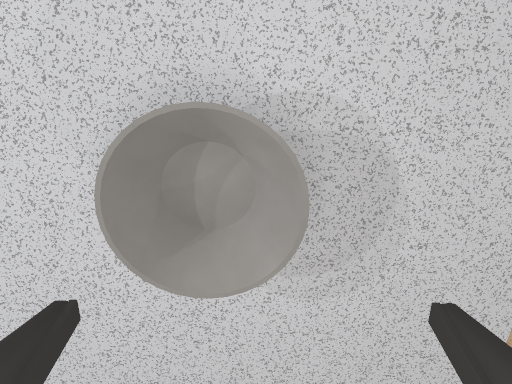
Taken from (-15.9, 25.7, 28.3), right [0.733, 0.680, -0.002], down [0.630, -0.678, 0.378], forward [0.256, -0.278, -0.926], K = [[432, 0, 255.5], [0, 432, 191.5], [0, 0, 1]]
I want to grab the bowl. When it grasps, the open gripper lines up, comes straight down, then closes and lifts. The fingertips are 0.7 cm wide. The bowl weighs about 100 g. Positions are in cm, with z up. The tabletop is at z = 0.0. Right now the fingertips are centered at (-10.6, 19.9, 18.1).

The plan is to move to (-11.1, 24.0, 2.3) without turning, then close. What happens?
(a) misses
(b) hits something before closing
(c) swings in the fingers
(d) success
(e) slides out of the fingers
b

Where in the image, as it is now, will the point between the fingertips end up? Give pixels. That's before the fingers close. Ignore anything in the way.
(294, 98)
